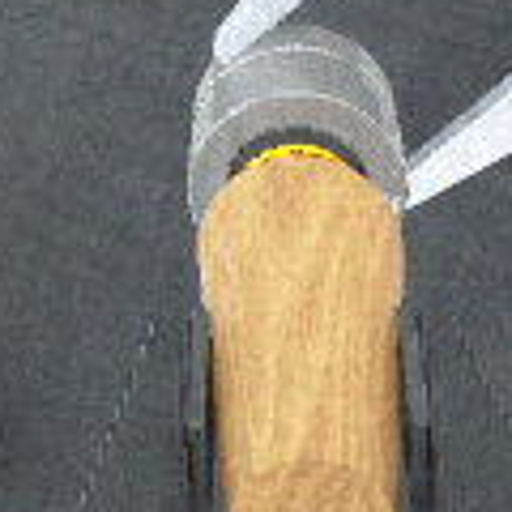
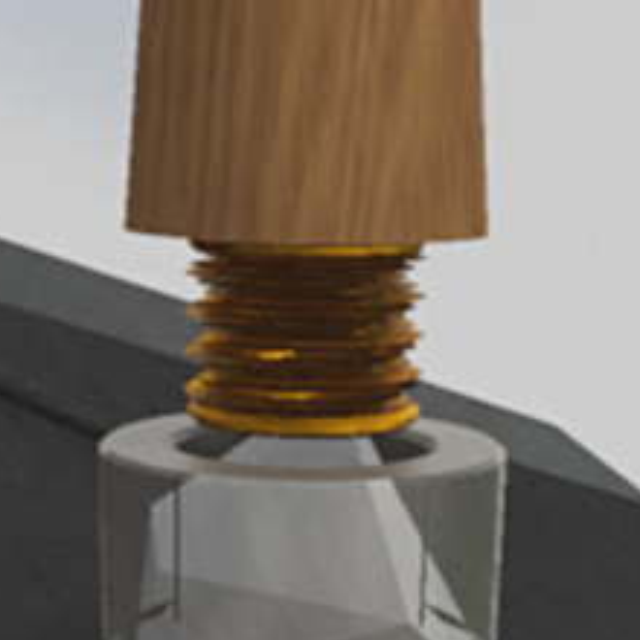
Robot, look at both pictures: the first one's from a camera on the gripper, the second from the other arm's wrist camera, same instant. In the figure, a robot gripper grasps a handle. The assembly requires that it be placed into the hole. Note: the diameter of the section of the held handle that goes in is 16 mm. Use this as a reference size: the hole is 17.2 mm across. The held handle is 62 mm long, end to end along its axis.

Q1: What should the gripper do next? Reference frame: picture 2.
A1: It's lined up and straight, so slide it straight in.
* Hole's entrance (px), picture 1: (297, 194)
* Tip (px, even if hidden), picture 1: (297, 199)
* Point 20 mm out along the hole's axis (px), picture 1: (301, 277)
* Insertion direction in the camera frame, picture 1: [0.09, -0.28, 0.96]
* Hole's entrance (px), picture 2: (302, 441)
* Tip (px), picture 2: (302, 419)
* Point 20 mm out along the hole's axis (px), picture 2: (308, 126)
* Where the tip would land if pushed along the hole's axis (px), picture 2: (302, 441)
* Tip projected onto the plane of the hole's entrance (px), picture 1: (297, 194)
